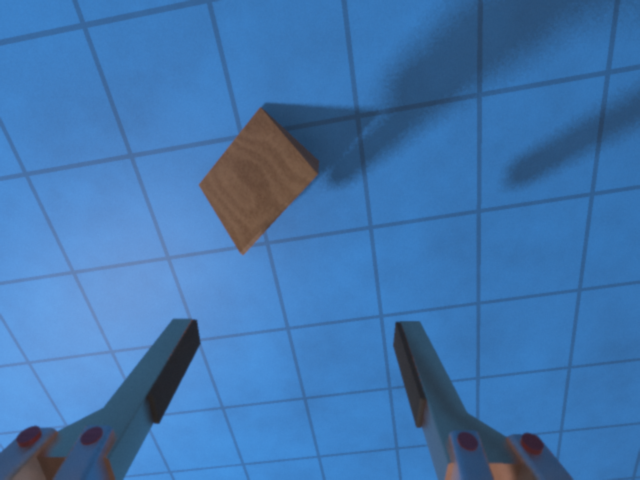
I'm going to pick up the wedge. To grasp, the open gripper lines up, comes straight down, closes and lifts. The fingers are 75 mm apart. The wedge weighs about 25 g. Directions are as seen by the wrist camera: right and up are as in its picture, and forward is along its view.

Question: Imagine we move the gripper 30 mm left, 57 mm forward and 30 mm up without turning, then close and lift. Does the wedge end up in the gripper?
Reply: No.

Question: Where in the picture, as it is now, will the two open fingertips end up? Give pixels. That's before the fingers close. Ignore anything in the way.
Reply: [181, 249] and [316, 250]

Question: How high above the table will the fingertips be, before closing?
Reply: 9 mm
